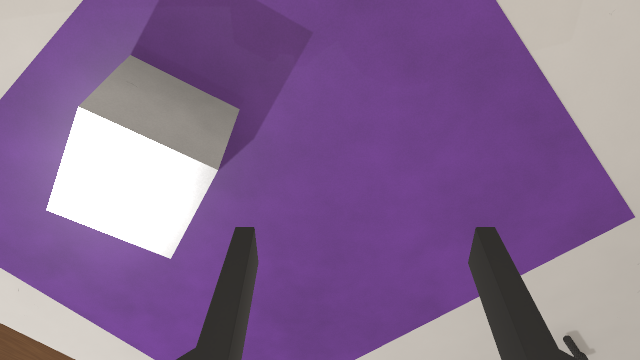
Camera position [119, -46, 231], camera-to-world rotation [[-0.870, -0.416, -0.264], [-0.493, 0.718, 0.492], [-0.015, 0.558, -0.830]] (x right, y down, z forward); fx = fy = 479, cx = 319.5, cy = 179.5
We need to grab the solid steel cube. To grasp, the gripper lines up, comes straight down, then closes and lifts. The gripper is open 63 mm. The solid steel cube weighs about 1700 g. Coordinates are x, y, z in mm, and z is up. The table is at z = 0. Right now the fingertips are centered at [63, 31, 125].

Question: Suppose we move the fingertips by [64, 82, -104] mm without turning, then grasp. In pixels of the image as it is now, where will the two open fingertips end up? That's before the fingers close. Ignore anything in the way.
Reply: [103, 168] and [223, 168]

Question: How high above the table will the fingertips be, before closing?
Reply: 21 mm

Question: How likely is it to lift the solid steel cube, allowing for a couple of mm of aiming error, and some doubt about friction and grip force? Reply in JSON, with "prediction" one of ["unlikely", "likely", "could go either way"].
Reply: {"prediction": "unlikely"}
